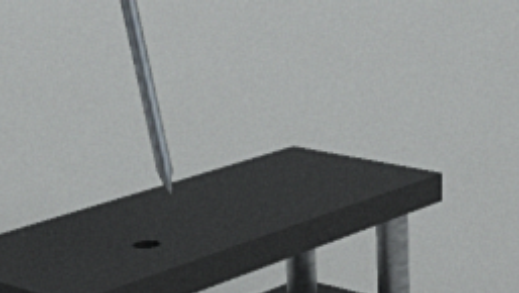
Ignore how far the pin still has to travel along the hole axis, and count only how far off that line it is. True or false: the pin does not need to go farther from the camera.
False

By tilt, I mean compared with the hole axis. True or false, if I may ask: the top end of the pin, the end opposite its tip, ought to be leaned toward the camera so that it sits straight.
True

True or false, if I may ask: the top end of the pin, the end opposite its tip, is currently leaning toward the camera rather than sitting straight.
False

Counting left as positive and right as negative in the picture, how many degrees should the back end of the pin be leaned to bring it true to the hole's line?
-6.9°

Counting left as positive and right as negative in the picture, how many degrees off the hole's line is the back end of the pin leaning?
6.9°

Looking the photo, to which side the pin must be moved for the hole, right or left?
Left
